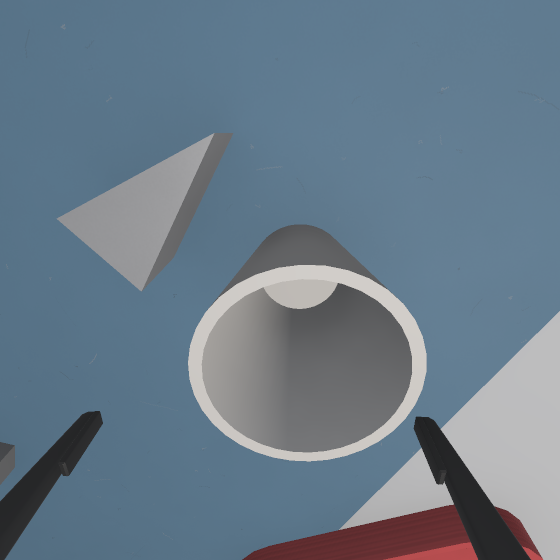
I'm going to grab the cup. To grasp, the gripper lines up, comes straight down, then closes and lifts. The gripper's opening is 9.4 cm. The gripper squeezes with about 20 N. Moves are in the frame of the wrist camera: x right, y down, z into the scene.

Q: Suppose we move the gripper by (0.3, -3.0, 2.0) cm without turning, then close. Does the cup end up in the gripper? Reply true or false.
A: true
